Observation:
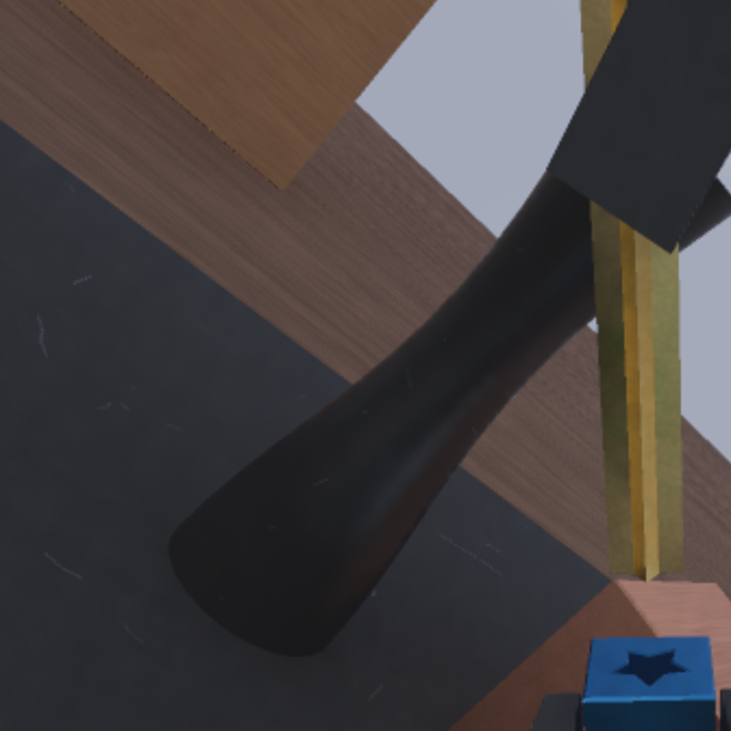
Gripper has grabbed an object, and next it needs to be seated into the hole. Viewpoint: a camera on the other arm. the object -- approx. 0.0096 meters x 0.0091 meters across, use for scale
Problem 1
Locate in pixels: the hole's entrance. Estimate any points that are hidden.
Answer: (649, 665)
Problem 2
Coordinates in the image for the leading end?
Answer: (646, 568)
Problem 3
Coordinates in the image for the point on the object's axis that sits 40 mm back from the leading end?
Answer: (635, 237)
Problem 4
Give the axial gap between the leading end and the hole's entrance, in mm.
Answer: 14.4 mm
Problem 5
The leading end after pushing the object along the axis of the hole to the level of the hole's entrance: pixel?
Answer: (649, 665)
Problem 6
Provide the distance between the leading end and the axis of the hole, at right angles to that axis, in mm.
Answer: 0.0 mm
